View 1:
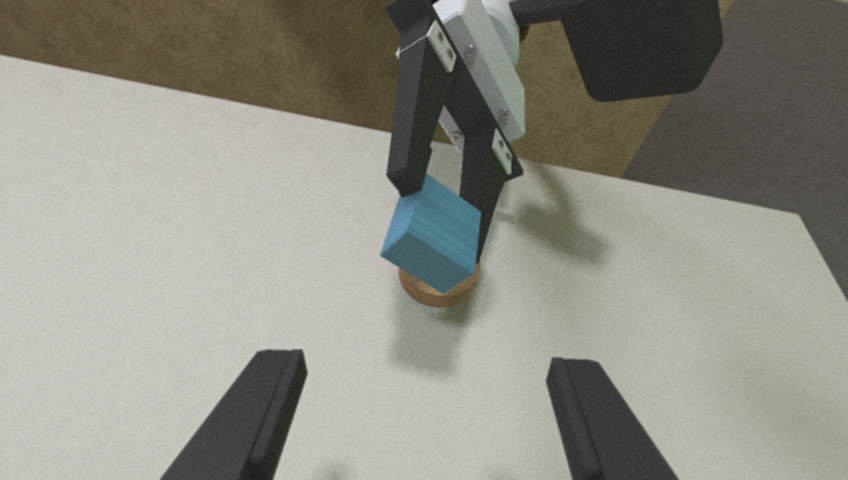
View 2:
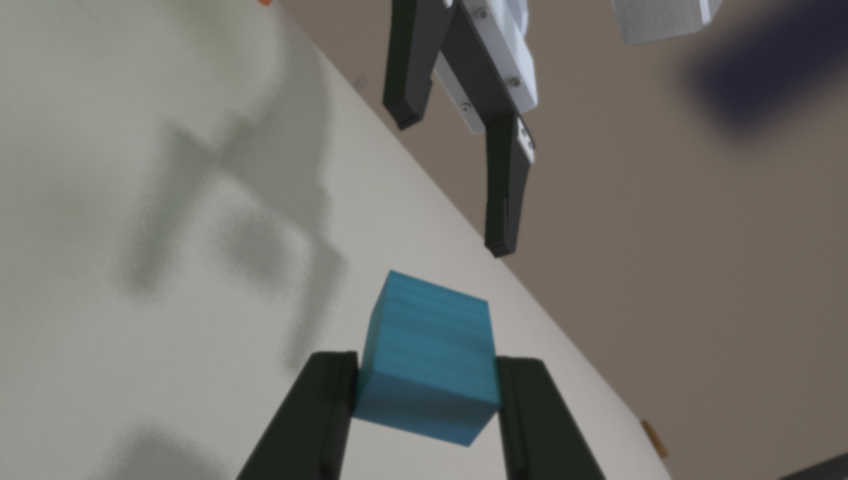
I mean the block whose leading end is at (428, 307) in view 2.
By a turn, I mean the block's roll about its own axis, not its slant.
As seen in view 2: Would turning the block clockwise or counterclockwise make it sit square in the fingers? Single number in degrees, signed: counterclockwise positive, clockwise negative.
20

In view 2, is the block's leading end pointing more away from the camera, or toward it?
Away

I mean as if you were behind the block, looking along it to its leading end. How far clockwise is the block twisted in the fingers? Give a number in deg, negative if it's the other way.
20

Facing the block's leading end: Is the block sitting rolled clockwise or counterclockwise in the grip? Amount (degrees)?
Counterclockwise, 20 degrees
